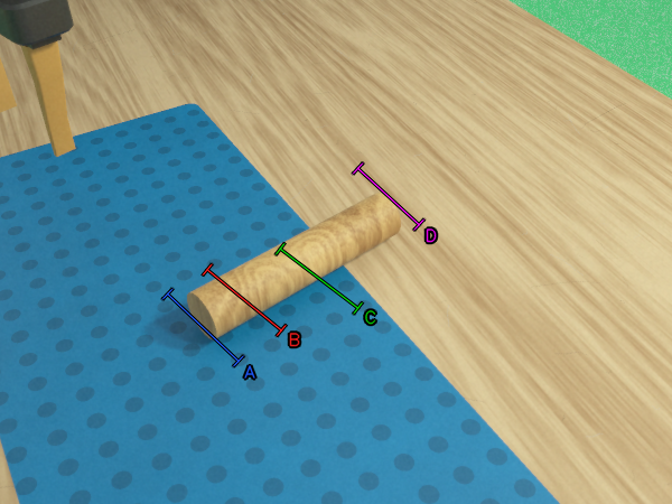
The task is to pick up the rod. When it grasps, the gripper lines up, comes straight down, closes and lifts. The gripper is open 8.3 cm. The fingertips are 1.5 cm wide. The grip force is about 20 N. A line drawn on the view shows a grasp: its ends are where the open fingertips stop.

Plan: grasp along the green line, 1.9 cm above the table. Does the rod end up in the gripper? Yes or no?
Yes
